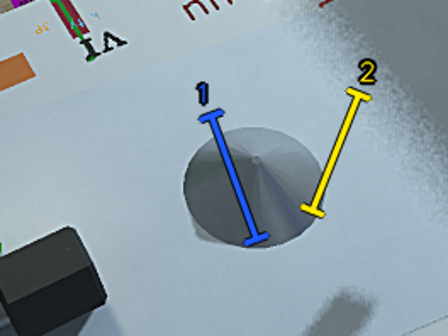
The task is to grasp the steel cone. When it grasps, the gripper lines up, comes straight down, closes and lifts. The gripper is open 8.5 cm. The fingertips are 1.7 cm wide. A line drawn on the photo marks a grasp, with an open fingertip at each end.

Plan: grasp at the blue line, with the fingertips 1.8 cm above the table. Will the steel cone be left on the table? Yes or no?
Yes
